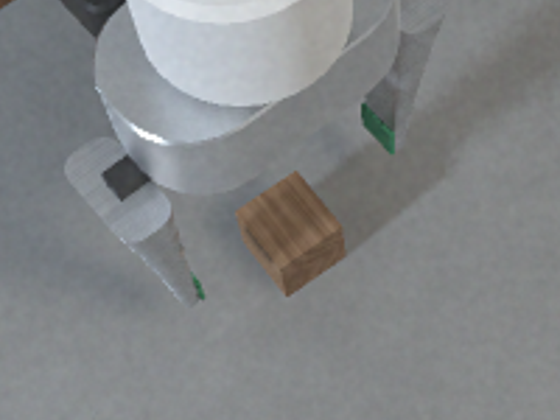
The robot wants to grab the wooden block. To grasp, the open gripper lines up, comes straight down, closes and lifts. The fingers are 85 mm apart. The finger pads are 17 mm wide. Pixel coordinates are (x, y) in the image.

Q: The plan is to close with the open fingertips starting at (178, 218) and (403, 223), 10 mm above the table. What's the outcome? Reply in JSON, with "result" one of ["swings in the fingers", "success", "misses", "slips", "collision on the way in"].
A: {"result": "success"}
